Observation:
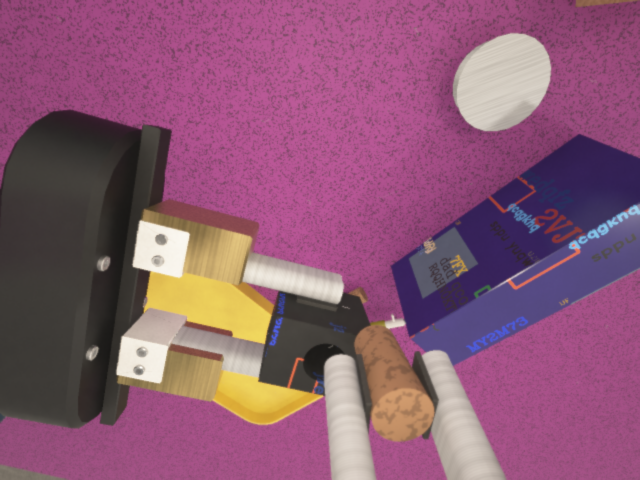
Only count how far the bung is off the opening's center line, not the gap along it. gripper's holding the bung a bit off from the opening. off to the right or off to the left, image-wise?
to the right
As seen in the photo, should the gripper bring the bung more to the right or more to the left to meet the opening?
It should bring it more to the left.
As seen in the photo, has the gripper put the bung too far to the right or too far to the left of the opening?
It has put it too far to the right.
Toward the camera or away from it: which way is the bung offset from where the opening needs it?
Toward
